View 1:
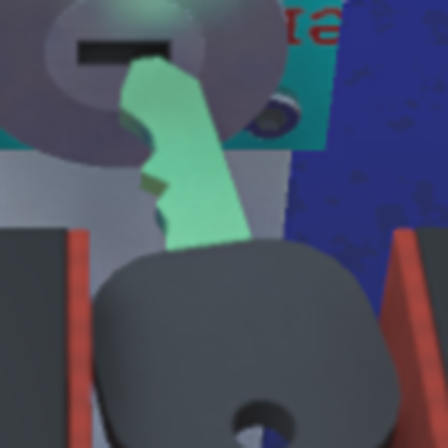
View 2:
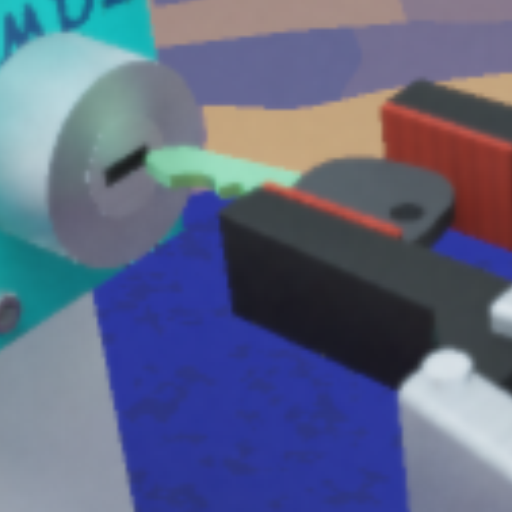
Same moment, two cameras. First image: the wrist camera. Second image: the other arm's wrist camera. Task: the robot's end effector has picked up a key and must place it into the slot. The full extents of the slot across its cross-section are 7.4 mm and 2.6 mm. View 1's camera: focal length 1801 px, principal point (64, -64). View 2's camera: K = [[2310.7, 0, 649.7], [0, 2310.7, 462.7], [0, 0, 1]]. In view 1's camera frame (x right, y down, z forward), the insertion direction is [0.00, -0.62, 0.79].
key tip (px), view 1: (146, 68)
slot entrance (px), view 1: (124, 52)
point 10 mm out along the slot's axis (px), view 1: (128, 142)
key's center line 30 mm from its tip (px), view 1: (244, 381)
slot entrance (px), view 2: (126, 165)
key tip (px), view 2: (150, 161)
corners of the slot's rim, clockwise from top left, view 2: (103, 169), (146, 142), (149, 161), (106, 188)
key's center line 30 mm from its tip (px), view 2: (372, 214)
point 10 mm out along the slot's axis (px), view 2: (189, 189)
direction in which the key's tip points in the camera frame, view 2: [-0.92, -0.25, 0.31]
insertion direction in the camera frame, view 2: [-0.83, -0.33, 0.44]
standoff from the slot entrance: 2.5 mm
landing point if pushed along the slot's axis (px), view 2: (135, 155)
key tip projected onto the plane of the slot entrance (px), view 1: (144, 47)

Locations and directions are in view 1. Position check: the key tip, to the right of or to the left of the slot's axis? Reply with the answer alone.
right

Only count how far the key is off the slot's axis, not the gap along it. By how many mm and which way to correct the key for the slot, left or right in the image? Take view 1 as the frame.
1.6 mm left

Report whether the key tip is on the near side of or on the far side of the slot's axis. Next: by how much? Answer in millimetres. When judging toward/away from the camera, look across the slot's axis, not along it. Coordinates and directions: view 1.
near side, 0.5 mm

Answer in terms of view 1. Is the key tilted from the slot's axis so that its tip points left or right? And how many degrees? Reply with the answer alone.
left, 10°

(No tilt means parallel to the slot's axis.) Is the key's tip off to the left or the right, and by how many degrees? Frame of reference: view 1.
The left, 10°

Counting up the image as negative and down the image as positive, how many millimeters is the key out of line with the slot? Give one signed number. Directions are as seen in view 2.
-1.5 mm
